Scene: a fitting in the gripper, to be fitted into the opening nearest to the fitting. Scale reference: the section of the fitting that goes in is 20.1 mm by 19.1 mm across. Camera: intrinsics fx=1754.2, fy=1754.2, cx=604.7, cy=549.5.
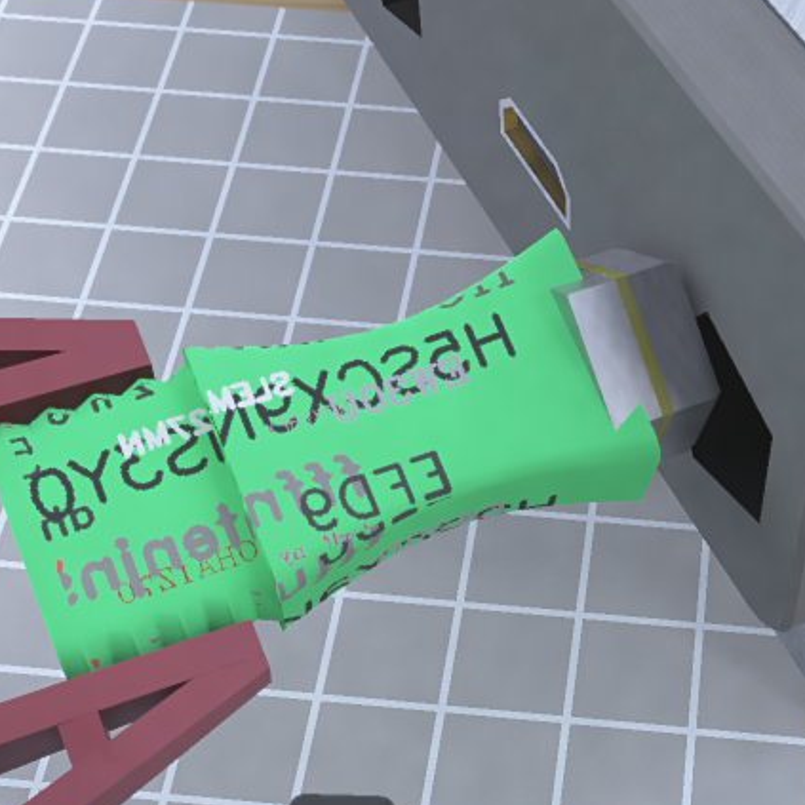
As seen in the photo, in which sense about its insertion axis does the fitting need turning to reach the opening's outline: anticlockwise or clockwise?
anticlockwise

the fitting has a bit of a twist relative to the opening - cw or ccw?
cw

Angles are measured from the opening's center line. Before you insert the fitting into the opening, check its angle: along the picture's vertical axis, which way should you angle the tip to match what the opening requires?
Up

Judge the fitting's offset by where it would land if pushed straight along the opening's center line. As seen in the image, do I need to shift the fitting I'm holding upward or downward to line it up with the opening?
downward

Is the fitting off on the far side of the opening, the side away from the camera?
Yes
